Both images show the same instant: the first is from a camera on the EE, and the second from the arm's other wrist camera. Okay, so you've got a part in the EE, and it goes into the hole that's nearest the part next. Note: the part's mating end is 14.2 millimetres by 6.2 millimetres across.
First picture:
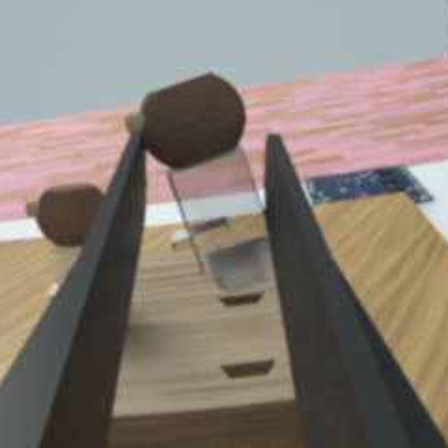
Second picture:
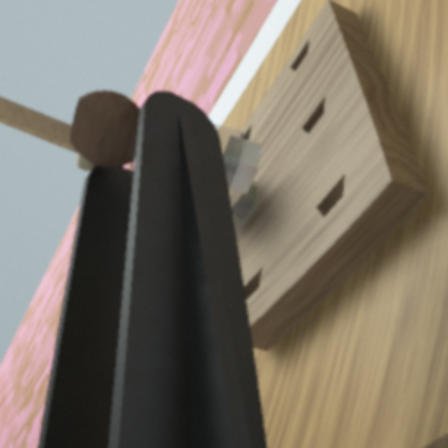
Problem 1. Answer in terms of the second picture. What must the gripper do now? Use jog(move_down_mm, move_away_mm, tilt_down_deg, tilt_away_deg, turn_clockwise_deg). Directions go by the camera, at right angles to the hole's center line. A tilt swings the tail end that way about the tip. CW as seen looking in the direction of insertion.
jog(-0.8, 4.8, -5, -12, 0)

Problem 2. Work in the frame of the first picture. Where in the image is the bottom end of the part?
(247, 283)

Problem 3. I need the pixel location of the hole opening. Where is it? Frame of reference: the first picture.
(248, 369)

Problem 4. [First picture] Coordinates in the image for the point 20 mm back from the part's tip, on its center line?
(219, 200)

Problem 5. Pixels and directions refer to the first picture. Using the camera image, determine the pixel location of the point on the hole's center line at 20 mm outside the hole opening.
(239, 300)

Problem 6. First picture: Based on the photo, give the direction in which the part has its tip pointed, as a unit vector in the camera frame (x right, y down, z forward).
[0.32, 0.94, 0.07]

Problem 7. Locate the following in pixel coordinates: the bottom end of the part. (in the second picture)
(253, 173)

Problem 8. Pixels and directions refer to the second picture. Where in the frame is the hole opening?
(331, 198)

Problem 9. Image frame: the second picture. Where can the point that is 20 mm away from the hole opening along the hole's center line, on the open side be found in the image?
(269, 175)

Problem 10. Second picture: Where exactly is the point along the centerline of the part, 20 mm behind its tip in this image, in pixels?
(176, 151)

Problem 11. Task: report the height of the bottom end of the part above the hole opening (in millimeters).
26.5

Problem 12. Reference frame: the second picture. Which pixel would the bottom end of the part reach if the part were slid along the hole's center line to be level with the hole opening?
(339, 204)

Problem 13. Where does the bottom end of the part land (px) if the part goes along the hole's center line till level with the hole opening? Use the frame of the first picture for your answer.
(259, 378)

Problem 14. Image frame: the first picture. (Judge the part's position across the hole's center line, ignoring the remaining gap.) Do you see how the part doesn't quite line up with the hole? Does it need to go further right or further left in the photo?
It needs to go further left.
